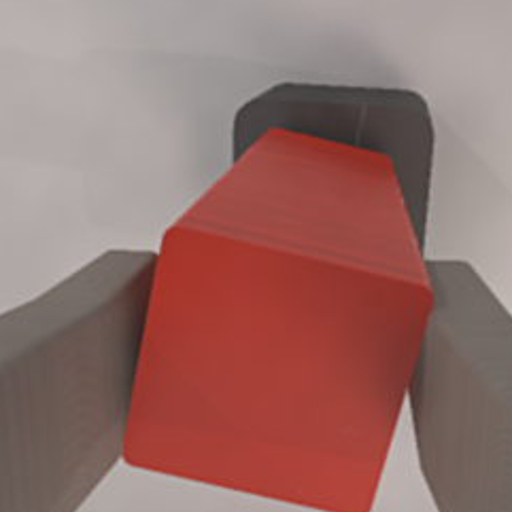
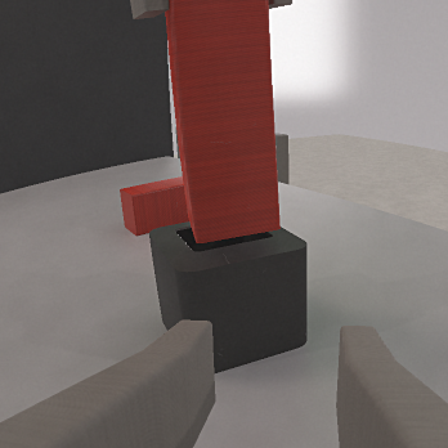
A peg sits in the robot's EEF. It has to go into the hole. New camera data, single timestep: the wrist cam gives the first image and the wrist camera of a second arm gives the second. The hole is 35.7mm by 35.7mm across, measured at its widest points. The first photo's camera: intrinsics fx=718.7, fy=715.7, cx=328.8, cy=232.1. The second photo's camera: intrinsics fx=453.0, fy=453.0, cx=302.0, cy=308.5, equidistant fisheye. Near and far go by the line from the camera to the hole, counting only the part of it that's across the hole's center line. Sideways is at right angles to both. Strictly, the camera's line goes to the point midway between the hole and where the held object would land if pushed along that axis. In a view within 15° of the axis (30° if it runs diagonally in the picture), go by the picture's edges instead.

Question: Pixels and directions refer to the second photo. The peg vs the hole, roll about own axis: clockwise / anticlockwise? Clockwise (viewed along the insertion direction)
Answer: Clockwise

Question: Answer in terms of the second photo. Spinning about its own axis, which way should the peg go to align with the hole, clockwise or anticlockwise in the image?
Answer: It should go anticlockwise.
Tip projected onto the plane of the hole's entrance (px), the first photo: [319, 194]
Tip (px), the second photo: [231, 221]
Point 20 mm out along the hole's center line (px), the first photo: [314, 251]
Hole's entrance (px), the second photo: [221, 232]
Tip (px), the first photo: [315, 201]
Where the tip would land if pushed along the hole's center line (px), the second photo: [232, 238]
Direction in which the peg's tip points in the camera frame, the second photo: [0.03, 0.84, 0.54]
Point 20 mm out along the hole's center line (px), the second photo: [218, 190]
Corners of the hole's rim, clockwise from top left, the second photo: [174, 229], [242, 216], [272, 236], [196, 251]

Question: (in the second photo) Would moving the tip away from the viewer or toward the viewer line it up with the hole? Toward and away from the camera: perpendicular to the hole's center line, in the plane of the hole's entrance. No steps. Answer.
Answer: Away

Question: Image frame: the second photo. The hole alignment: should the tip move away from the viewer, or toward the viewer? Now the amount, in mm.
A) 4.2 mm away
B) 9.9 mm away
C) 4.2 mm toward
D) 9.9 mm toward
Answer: B
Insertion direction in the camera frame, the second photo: [0.00, 0.88, 0.48]

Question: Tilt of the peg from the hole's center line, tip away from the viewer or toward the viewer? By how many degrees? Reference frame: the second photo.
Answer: 4° away

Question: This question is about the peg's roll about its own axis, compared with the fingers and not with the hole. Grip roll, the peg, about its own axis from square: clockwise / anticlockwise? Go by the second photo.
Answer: Clockwise
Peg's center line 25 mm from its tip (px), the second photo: [225, 167]
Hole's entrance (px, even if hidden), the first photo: [321, 230]

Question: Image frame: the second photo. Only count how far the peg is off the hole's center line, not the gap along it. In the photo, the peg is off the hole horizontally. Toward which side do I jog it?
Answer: The left side

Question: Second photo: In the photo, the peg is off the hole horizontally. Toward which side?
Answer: The right side

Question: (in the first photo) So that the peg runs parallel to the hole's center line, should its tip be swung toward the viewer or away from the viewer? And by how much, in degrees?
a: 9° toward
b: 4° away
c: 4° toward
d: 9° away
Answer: c
